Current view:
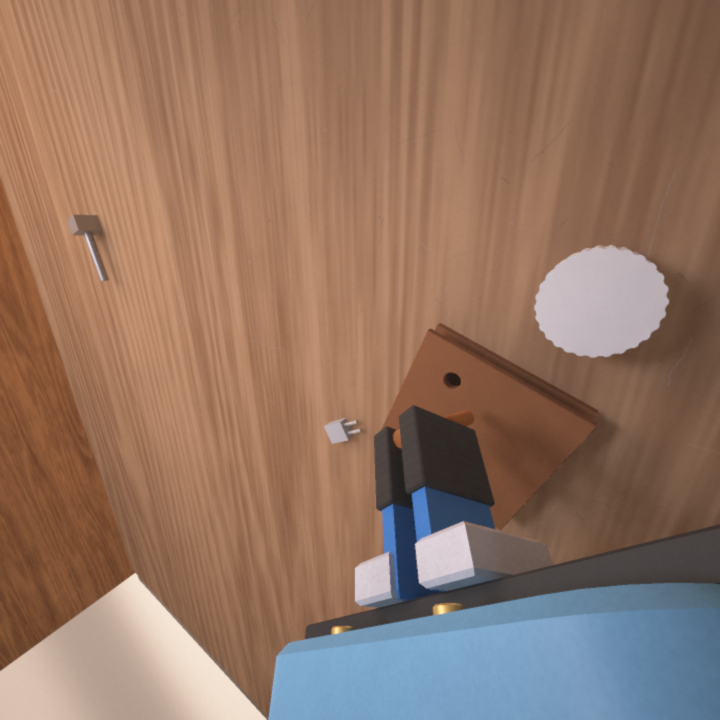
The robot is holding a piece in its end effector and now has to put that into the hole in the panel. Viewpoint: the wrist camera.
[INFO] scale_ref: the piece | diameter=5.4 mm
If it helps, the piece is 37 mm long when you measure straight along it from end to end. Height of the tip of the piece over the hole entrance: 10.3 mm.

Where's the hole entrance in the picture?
x=452, y=381
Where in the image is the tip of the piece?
x=467, y=417
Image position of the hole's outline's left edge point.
x=443, y=379
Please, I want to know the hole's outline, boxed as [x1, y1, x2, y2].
[443, 372, 460, 389]
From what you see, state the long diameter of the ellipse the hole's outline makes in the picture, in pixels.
18
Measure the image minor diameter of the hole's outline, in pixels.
15
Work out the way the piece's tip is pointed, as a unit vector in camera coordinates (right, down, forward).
[0.74, -0.05, 0.67]
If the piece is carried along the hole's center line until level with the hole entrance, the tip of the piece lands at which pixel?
x=475, y=406
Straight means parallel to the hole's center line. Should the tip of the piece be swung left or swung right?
It should be swung left.
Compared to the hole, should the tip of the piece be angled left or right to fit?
Left.
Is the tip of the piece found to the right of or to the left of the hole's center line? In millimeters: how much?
10.1 mm right
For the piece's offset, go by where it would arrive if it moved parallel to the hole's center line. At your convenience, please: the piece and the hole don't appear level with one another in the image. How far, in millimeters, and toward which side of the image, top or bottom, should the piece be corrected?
Toward the top, 8.2 mm
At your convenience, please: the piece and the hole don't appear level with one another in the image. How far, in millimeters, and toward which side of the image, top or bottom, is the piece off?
Toward the bottom, 8.2 mm
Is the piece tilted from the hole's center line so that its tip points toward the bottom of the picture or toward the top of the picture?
Down
